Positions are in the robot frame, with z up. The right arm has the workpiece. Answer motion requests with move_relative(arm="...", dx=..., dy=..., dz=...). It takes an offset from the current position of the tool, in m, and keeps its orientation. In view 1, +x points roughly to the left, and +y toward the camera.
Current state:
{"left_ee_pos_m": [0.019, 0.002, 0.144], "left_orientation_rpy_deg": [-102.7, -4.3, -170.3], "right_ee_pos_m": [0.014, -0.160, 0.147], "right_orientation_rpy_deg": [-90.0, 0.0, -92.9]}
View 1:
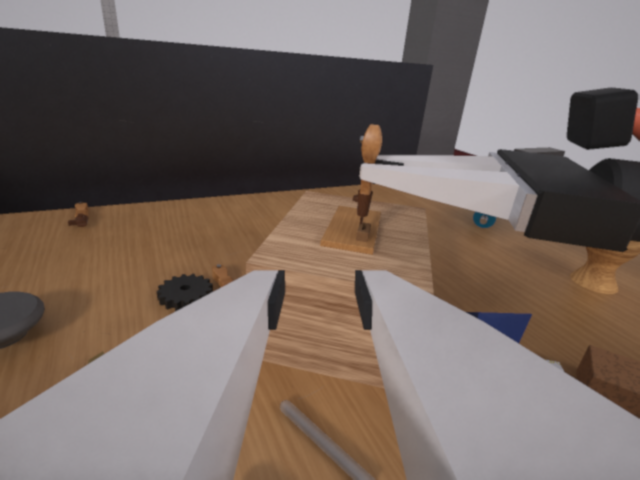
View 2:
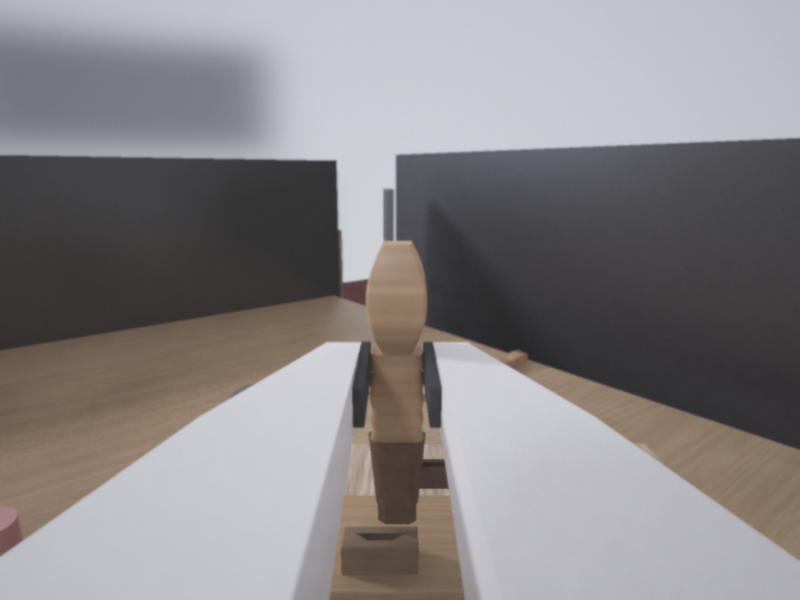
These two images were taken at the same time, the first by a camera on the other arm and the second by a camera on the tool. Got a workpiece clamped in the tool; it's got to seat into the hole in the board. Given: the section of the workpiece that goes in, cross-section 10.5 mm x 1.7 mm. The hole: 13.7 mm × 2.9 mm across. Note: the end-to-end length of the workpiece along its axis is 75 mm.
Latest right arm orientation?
[-90.0, 0.0, -92.9]

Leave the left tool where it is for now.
move_relative(arm="left", dx=0.000, dy=0.000, dz=0.000)
